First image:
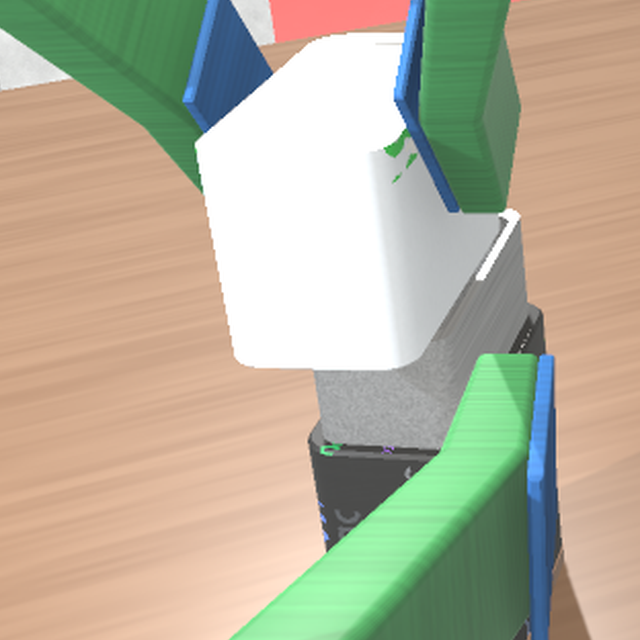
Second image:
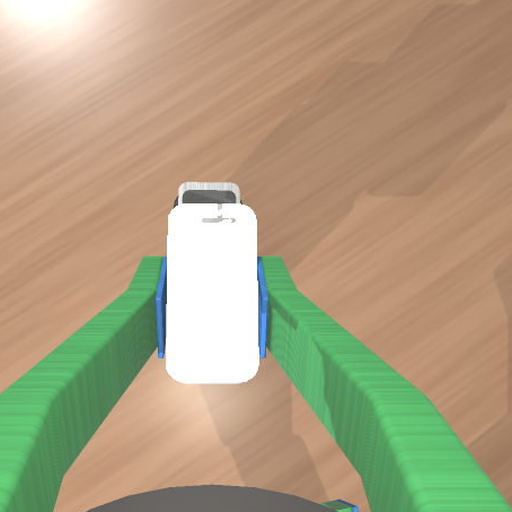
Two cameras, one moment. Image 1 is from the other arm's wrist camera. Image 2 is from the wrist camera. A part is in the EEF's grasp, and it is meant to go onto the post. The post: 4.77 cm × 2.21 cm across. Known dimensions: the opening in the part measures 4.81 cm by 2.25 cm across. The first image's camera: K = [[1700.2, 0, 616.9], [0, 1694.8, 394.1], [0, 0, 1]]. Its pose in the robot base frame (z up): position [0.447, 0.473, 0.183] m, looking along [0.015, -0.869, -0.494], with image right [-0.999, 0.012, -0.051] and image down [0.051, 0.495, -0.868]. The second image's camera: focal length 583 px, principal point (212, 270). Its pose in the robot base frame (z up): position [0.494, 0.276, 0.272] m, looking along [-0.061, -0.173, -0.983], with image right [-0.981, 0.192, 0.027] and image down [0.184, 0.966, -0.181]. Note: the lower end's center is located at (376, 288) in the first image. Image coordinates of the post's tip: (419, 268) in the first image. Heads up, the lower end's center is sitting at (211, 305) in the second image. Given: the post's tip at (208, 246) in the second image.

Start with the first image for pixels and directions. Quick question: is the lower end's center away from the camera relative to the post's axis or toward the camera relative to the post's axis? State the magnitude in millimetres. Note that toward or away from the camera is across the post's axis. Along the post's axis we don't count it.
20.7 mm toward
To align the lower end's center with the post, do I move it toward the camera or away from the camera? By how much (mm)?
20.7 mm away
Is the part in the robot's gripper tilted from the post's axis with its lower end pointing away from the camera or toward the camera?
toward
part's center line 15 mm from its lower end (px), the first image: (362, 190)
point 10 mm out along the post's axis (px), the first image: (412, 210)
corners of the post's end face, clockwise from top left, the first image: (397, 205), (524, 209), (446, 343), (300, 336)
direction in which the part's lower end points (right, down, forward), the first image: [0.06, 0.88, 0.47]
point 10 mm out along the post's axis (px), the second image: (209, 240)
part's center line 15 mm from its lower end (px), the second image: (211, 298)
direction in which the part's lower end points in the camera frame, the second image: [-0.01, 0.21, 0.98]
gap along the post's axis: 7.3 mm
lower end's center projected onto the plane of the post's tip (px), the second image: (210, 308)
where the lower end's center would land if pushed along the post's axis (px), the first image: (382, 333)
